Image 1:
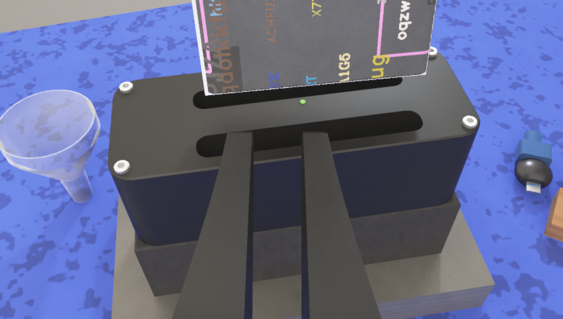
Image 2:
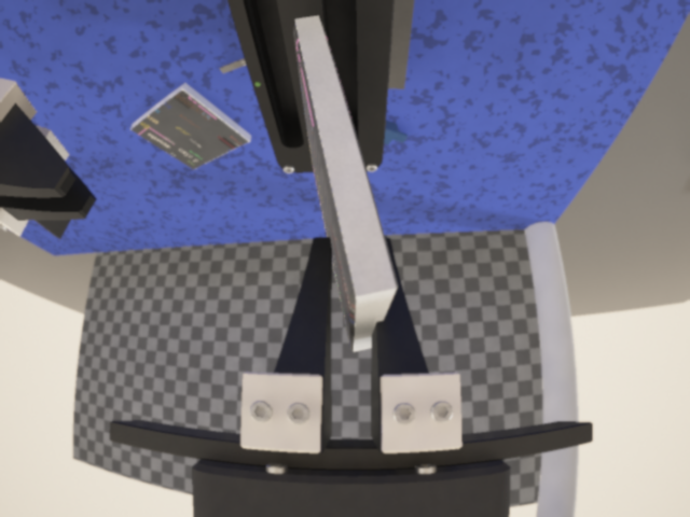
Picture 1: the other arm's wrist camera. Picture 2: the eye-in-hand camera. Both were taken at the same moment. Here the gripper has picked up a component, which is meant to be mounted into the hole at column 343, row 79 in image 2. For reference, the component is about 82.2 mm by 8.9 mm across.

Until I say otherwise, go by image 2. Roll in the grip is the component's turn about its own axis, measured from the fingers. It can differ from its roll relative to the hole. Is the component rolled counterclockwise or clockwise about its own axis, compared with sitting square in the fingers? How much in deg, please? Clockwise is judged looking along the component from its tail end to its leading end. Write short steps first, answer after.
Across its leading end, its midline runs from (307, 111) to (325, 108)
Square in the fingers, that would run from (307, 111) to (325, 108)
So it's rolled about 0°
So: 0°
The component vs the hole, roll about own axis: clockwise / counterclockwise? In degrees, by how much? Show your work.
Across its leading end, its midline runs from (307, 111) to (325, 108)
Matched to the hole, that would run from (307, 112) to (325, 108)
So it's rolled about 1° clockwise
So: clockwise, 1°
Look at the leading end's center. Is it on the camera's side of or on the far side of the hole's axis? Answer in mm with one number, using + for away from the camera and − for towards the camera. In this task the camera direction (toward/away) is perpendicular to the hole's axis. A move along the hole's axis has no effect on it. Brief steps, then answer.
Image 2: leading end at (316, 110), hole at (343, 79)
Image 1: leading end at (317, 80), hole at (299, 88)
Let g be the gap along the axis, d the offset away from image 2's camera, and s the offset to the right in image 2
s ≈ -9.4 mm
In image 2 it looks 11.9 mm out along the axis: 0.66 g + 0.75 d + 0.04 s = 11.9
In image 1 it looks 6.6 mm across the axis (right is positive): 1.0 d - 0.07 s = 6.6
Solving: g = 11.8 mm, d = 5.9 mm
So: 5.9
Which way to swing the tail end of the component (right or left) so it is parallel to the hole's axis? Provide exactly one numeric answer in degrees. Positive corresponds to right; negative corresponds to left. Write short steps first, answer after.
Leading end at (316, 110)
50 mm back along its center line: (343, 228)
If it were straight, that would be at (307, 231)
The difference has a component of 35.3 px right
At about 3.32 px/mm, that's 35.3 / 3.32 = 10.6 mm
Its tail end leans asin(10.6 / 50) = 12° that way, so its leading end points left
So: -12
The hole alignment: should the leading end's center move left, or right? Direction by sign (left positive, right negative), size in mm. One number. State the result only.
-9.4
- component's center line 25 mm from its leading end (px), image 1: (317, 14)
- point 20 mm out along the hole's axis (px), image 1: (299, 47)
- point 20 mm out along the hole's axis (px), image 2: (342, 116)
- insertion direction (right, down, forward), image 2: [0.00, -0.93, 0.37]
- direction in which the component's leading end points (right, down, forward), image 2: [-0.21, -0.91, 0.35]
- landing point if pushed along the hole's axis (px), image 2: (318, 89)
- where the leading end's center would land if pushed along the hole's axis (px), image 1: (316, 103)
